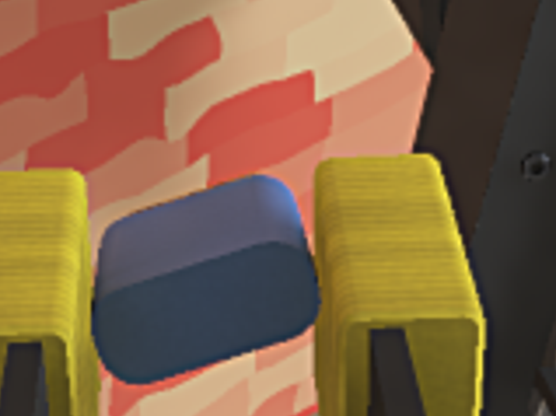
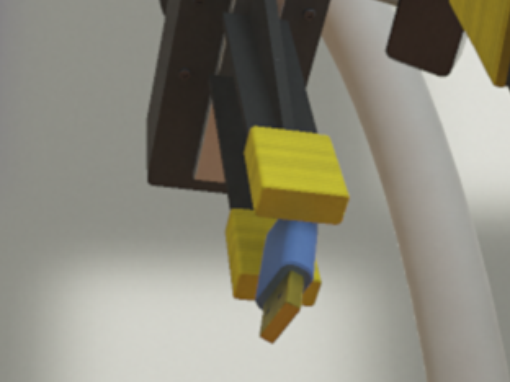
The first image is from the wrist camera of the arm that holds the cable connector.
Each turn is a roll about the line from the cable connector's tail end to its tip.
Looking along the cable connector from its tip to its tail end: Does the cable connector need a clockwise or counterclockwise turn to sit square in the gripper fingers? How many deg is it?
counterclockwise, 15.9 degrees

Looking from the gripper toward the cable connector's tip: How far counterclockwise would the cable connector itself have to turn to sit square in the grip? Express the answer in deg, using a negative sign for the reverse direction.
-15.9

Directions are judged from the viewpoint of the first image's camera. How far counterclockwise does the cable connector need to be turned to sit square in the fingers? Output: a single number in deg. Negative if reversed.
-15.9

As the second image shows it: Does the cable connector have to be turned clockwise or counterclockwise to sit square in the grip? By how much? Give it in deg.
counterclockwise, 15.9 degrees
